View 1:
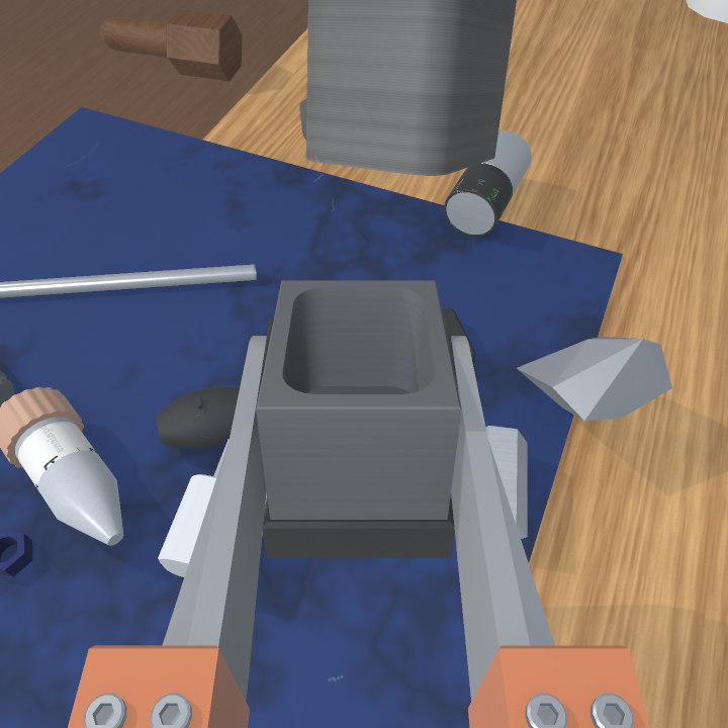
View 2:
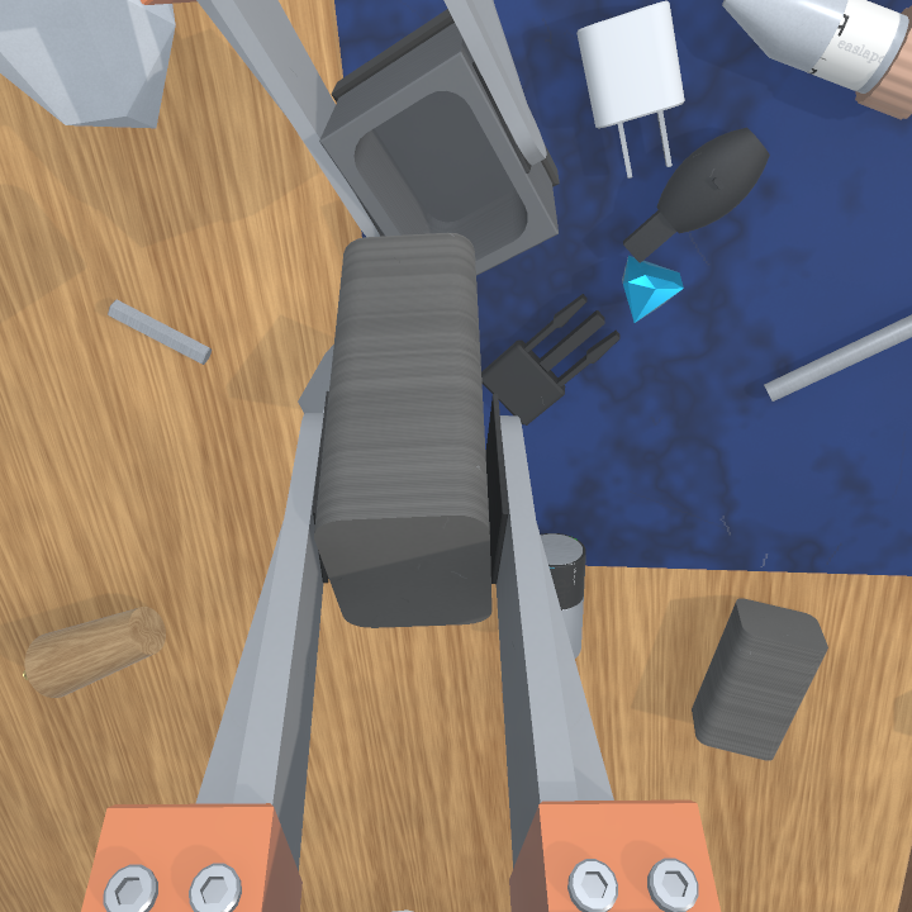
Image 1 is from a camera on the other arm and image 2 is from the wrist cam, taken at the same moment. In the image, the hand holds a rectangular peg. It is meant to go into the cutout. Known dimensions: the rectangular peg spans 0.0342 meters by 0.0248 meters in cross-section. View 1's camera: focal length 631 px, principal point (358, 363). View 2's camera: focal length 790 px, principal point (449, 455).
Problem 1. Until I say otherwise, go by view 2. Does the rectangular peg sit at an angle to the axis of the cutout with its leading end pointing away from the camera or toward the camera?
toward
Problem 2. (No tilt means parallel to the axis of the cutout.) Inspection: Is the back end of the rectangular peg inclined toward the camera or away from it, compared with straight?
The back end is inclined 11° away from the camera.
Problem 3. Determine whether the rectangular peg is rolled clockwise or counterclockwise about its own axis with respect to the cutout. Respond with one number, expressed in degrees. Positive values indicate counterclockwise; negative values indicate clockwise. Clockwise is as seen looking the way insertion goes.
-28
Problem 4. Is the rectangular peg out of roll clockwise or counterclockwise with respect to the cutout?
clockwise
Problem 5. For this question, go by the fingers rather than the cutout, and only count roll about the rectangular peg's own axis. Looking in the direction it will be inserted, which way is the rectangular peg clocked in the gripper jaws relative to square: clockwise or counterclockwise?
Counterclockwise
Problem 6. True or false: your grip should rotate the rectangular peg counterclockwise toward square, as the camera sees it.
False
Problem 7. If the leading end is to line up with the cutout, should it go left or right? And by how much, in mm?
right, 2.6 mm
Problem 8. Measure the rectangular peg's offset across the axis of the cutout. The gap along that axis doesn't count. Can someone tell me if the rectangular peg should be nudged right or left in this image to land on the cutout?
It should be nudged right.
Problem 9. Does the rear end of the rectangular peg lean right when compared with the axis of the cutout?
yes
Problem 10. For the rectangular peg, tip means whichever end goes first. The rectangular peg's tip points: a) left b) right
a
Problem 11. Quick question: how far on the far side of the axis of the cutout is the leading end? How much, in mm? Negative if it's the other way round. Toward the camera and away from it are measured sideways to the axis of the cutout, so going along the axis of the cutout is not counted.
+10.2
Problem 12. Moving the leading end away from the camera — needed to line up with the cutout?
no
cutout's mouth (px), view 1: (358, 334)
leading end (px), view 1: (406, 157)
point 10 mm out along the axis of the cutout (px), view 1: (358, 291)
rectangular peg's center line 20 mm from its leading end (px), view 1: (416, 30)
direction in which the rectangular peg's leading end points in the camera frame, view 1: [-0.05, 0.90, 0.43]
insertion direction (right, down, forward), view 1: [0.00, 0.80, 0.60]
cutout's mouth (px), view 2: (442, 189)
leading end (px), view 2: (415, 305)
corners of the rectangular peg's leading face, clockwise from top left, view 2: (339, 238), (474, 231), (479, 361), (365, 367)
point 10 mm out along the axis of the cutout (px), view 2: (440, 208)
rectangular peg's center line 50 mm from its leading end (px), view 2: (411, 515)
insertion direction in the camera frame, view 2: [0.04, -0.66, 0.75]
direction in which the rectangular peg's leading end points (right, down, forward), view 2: [-0.01, -0.79, 0.61]
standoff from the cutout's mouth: 33.6 mm
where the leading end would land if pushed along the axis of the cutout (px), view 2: (426, 230)
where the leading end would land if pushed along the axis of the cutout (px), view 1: (398, 317)
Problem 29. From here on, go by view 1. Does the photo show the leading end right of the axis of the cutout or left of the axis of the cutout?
right
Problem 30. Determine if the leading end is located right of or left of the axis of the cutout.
right
